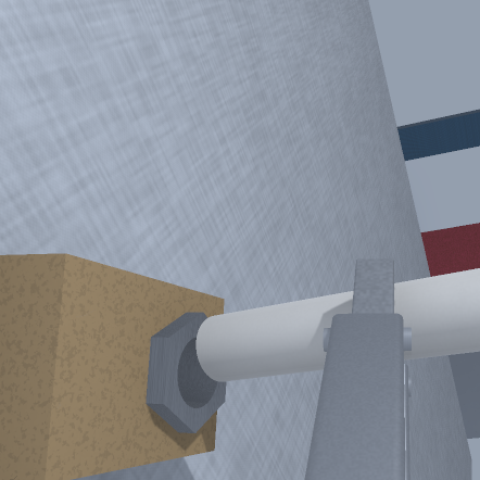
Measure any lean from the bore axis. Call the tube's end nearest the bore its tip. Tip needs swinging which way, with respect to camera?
Toward the camera.

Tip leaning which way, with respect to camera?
Away from the camera.

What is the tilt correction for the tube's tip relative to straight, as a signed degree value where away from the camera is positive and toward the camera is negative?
-10°

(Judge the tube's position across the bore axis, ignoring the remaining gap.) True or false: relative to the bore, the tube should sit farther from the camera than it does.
False

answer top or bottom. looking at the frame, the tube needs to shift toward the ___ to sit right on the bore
bottom

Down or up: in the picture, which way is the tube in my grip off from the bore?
up

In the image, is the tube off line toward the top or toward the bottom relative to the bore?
Toward the top

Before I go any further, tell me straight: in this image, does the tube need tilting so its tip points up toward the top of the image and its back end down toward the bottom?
Yes
